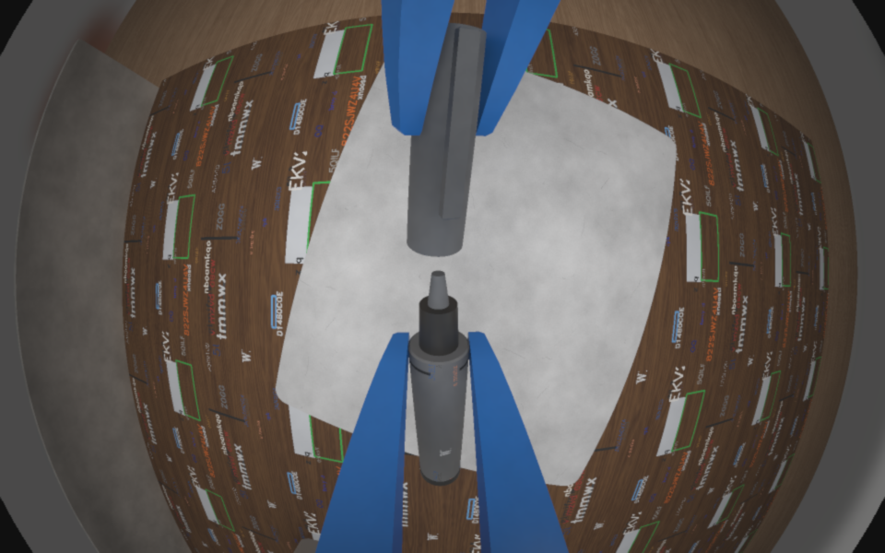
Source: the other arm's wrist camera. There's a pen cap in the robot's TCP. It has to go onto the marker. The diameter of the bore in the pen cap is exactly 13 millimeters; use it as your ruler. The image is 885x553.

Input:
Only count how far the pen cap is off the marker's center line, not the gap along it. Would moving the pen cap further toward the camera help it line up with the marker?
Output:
Yes

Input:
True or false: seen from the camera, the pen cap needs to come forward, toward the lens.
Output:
True

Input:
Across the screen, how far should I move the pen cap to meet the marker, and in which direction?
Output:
0.9 mm to the right

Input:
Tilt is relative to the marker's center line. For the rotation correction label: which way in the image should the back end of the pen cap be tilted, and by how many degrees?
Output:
Left, 4°

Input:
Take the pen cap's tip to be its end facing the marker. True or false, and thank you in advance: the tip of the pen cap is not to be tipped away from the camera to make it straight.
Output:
True

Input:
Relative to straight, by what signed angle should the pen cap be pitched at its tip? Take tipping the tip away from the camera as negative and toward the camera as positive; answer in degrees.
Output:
+7°

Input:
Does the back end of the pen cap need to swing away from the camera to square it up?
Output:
Yes
